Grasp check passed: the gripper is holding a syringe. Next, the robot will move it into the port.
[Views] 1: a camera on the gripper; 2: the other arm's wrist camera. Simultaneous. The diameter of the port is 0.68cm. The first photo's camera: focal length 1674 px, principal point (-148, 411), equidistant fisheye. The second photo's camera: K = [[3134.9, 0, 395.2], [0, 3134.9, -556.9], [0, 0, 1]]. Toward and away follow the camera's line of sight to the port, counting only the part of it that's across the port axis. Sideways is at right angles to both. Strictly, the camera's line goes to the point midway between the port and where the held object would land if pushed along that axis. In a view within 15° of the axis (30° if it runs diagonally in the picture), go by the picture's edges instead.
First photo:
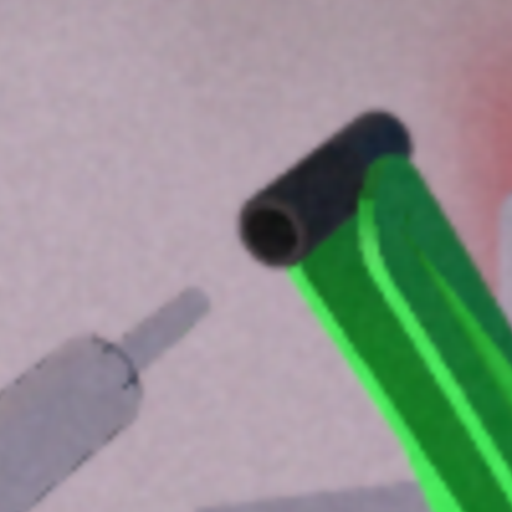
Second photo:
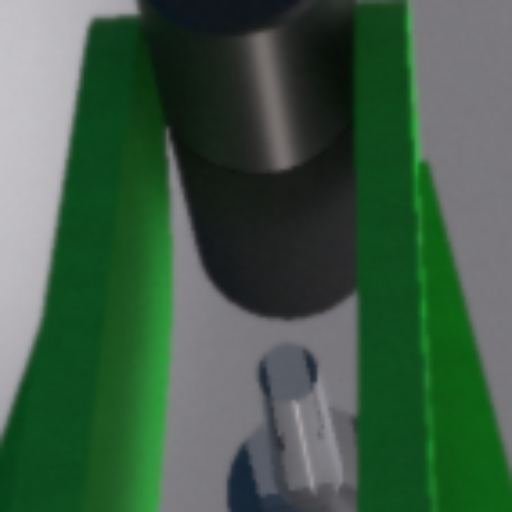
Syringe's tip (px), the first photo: (197, 301)
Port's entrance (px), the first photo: (271, 233)
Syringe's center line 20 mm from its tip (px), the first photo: (100, 380)
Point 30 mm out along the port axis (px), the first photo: (143, 337)
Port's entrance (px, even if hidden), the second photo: (289, 231)
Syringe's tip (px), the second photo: (287, 372)
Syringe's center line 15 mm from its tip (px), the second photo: (305, 459)
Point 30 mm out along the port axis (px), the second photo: (325, 428)
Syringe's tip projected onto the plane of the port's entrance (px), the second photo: (259, 230)
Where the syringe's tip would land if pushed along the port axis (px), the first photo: (282, 231)
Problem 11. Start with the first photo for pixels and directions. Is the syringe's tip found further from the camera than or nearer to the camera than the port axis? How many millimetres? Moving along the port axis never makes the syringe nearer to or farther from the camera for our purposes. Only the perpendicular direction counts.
1 mm nearer
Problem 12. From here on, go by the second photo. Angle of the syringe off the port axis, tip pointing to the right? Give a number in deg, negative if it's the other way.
0
